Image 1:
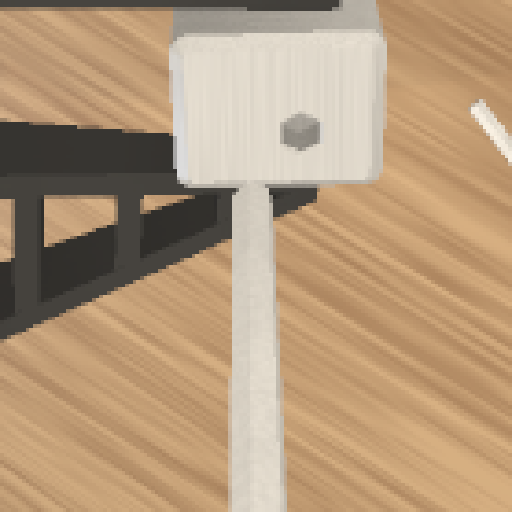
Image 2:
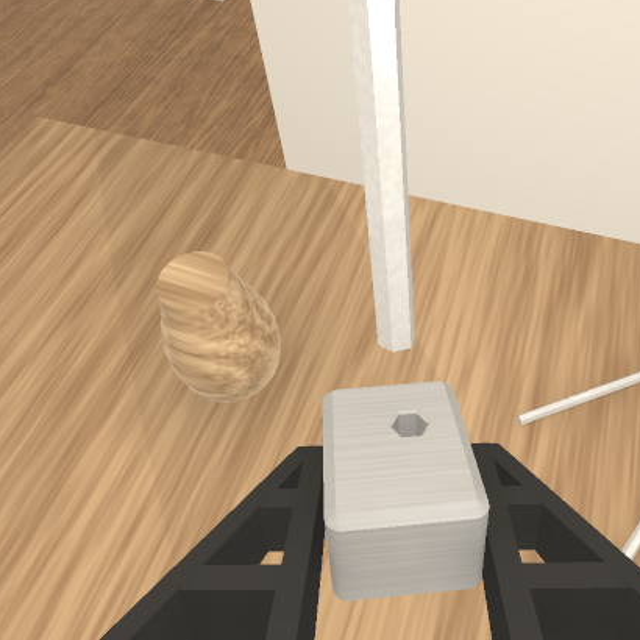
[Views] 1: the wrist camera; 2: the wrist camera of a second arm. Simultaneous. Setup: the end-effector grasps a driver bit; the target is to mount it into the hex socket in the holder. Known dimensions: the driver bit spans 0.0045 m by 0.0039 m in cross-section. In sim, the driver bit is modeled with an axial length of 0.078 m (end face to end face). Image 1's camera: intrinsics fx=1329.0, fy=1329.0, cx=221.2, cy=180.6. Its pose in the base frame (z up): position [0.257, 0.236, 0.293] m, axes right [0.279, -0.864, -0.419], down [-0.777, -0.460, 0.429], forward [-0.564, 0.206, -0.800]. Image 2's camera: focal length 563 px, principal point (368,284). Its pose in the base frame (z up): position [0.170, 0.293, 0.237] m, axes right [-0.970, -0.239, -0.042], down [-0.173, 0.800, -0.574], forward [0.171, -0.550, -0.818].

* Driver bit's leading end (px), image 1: (252,198)
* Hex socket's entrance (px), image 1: (301,134)
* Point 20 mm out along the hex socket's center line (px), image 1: (309,221)
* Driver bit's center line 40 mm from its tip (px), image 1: (257,436)
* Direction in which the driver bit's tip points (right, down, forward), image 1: [0.01, -0.46, 0.89]
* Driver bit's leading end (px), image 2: (396,342)
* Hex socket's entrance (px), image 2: (409,423)
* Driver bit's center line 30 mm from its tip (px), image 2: (378,71)
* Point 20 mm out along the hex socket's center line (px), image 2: (409,304)
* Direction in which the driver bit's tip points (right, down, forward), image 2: [0.08, 0.86, 0.51]
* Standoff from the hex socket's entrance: 18.9 mm
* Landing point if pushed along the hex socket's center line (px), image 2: (398,456)
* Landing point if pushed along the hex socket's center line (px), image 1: (250,118)
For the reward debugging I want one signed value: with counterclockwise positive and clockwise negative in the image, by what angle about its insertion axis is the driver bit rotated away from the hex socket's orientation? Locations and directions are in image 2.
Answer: 12°
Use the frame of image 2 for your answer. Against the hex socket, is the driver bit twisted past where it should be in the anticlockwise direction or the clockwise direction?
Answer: anticlockwise
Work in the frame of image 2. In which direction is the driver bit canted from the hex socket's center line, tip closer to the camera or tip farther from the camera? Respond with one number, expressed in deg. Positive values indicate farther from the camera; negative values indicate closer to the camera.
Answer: 0
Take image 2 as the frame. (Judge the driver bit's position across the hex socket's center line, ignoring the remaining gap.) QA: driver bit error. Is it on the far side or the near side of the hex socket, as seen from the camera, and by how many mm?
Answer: Near side, 6.3 mm
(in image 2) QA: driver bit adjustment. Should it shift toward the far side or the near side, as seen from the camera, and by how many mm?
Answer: Far side, 6.3 mm
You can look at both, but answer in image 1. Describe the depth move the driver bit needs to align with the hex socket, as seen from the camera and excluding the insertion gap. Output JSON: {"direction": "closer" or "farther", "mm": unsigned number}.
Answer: {"direction": "farther", "mm": 2.6}
